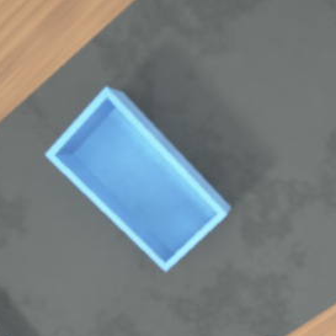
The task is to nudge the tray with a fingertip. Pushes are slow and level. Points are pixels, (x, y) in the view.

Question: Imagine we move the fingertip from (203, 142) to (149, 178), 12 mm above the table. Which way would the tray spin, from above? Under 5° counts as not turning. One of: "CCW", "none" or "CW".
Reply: none
